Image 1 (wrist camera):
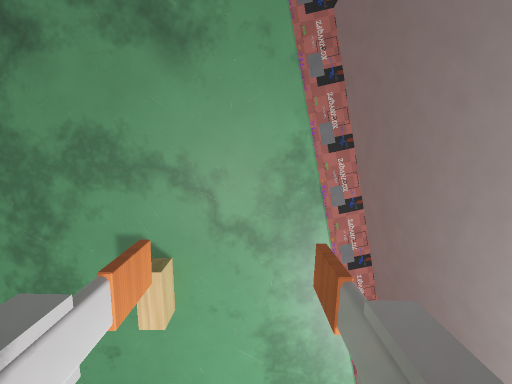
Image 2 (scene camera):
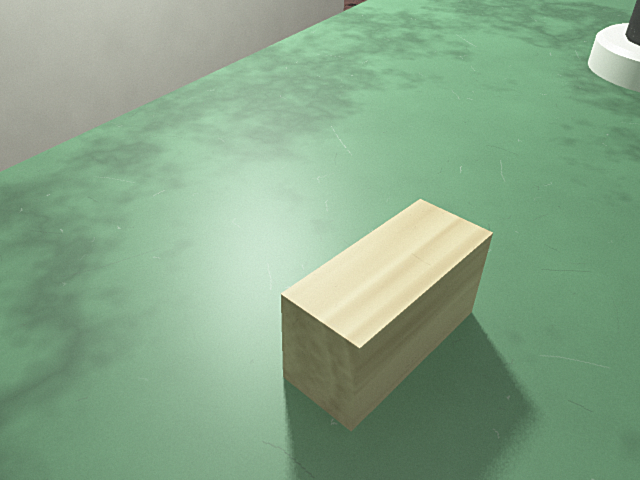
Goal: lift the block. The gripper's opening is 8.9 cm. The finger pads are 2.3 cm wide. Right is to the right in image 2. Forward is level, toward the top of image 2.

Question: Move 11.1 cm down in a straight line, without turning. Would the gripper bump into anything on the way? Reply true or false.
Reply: false
